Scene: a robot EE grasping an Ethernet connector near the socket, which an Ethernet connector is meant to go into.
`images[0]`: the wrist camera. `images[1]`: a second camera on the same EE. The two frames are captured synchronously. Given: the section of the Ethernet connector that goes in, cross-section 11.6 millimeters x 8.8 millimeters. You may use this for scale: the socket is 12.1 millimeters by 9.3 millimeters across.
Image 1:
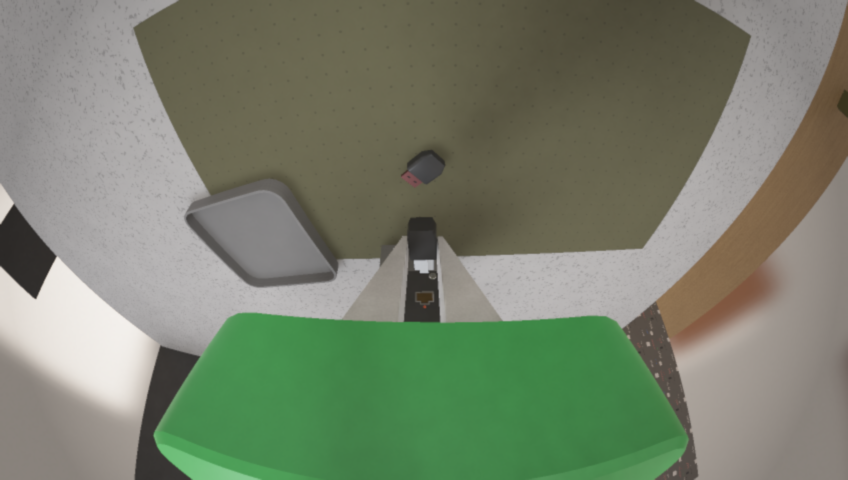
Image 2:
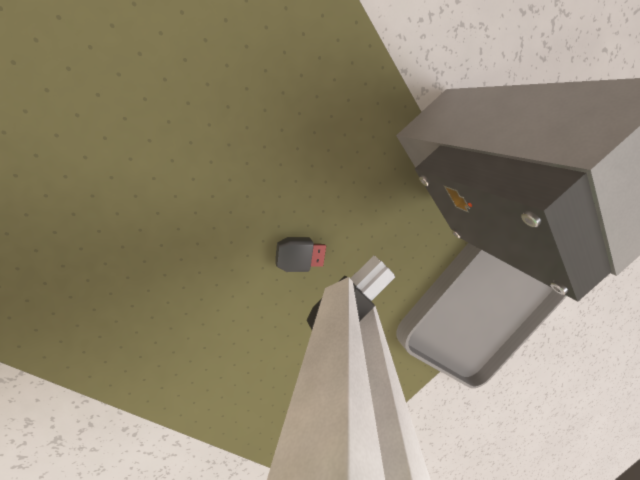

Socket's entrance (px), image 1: (424, 296)
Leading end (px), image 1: (424, 265)
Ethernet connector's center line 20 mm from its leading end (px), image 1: (422, 247)
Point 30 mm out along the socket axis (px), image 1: (424, 275)
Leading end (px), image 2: (384, 265)
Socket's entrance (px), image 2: (456, 199)
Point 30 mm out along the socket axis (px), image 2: (405, 244)
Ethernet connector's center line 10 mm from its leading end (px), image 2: (368, 282)
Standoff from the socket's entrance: 43.0 mm
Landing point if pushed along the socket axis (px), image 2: (458, 199)
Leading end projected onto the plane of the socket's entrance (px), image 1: (424, 298)

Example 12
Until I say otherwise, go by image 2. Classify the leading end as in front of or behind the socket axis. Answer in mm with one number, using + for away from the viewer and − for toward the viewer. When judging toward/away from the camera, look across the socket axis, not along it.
-1.1

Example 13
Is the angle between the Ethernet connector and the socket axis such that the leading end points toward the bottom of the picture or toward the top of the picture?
Up
